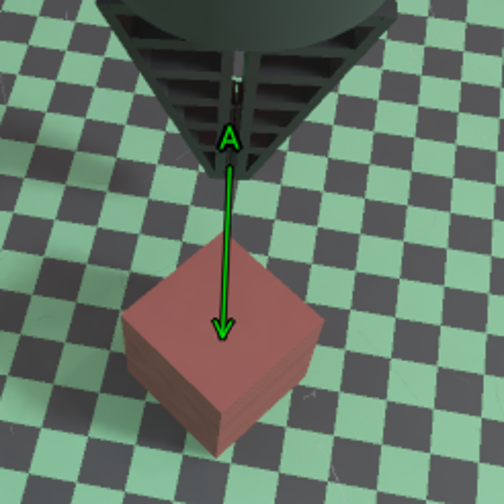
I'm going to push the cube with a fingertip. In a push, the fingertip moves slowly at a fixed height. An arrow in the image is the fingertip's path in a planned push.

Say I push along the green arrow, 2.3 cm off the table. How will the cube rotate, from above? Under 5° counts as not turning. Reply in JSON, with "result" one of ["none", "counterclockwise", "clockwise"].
{"result": "none"}
